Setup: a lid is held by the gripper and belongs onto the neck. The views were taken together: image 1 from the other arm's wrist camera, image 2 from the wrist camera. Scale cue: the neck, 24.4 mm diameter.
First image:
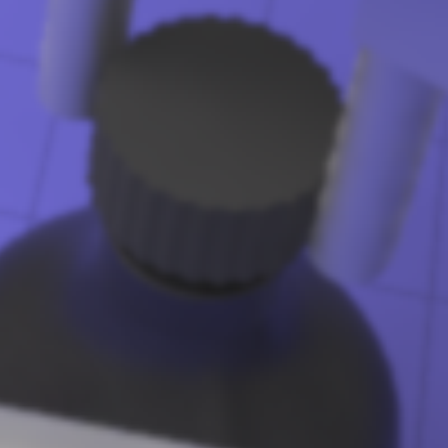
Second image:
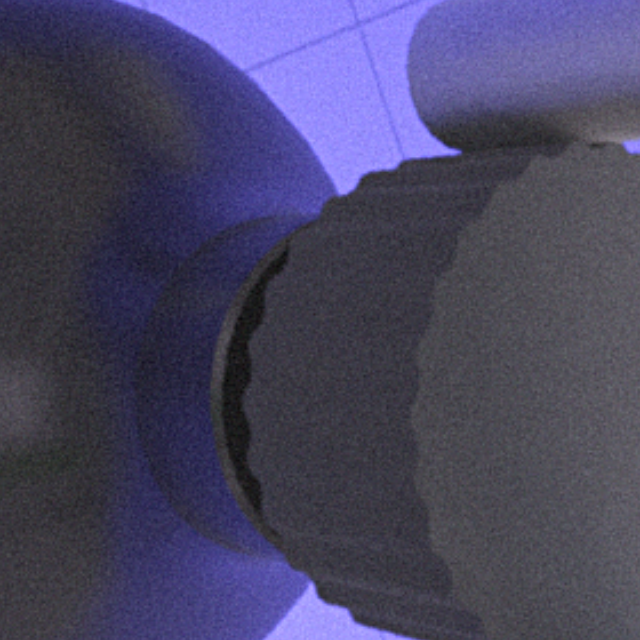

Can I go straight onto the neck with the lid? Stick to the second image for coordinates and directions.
Yes. It's lined up and straight, so push it straight on.
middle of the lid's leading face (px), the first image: (207, 182)
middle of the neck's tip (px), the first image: (200, 218)
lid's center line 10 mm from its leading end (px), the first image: (218, 132)
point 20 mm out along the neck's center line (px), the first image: (220, 119)
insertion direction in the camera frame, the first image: [-0.05, 0.70, 0.72]
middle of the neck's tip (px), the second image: (369, 391)
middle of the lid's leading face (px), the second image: (443, 395)
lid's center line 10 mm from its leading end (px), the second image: (556, 403)
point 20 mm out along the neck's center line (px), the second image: (587, 405)
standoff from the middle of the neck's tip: 7.5 mm
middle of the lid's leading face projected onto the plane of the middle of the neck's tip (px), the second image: (369, 390)
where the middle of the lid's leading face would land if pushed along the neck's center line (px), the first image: (200, 218)
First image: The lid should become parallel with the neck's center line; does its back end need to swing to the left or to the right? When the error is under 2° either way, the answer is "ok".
ok
